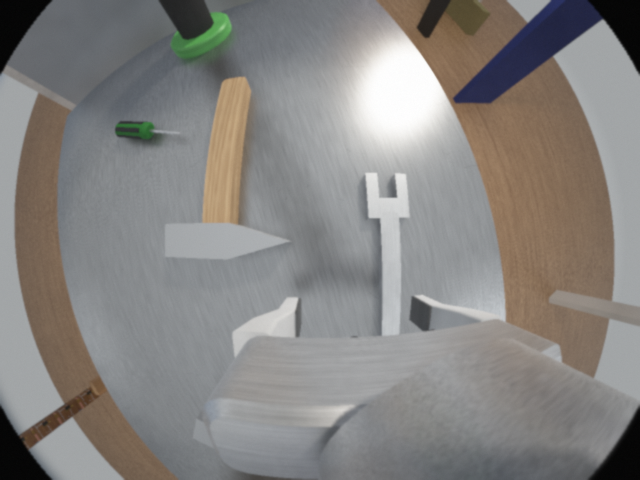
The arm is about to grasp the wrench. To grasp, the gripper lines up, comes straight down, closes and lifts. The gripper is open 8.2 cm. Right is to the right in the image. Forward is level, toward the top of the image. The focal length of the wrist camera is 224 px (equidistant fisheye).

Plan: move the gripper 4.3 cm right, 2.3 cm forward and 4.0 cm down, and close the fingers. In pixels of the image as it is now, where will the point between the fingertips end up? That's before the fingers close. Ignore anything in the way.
[396, 270]

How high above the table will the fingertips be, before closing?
0.6 cm

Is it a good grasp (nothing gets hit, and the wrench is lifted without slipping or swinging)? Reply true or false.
true

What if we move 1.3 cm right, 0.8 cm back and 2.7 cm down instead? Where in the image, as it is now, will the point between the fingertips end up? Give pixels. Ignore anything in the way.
[367, 308]

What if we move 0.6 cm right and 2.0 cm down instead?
[361, 302]
